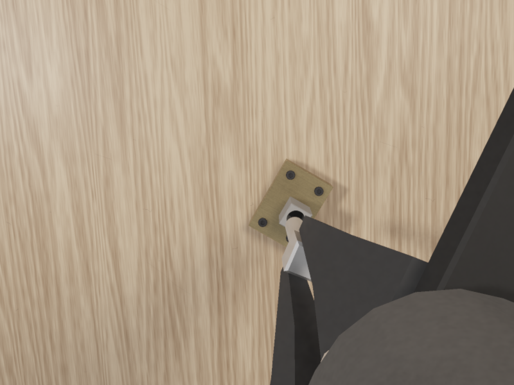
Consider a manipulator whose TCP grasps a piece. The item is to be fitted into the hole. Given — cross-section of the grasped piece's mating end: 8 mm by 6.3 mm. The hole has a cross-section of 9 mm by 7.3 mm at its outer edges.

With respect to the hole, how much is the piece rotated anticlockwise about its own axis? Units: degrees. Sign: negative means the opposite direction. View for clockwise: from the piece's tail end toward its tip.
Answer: 8
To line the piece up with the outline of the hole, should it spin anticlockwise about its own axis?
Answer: no
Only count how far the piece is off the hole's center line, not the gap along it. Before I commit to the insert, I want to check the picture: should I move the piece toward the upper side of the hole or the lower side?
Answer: Move it toward the lower side in the picture.
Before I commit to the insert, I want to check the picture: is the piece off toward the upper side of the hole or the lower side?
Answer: It's off toward the upper side in the picture.
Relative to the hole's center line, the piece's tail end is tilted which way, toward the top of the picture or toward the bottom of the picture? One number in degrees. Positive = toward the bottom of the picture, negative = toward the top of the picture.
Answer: 1
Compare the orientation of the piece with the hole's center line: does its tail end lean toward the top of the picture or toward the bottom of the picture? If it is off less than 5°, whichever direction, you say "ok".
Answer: ok
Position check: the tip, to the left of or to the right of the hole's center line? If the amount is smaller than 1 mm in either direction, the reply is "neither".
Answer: left
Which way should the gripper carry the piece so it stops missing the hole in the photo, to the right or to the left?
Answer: It should carry it to the right.
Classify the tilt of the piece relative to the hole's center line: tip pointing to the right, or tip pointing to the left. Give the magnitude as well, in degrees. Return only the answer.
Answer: left, 2°
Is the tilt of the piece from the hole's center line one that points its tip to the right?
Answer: no
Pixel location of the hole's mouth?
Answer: [295, 219]
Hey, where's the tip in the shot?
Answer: [294, 226]
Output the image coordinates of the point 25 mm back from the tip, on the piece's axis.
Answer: [299, 241]
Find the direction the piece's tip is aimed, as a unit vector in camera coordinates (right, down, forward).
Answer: [0.00, -0.17, 0.99]
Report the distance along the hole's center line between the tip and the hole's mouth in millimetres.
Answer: Can't tell exactly from nearly end-on: roughly 14 to 40 mm. A side view would settle it.
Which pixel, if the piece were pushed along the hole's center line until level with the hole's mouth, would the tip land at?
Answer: [292, 212]
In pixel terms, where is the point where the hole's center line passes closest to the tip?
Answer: [298, 233]
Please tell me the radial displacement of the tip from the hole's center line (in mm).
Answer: 3.6 mm
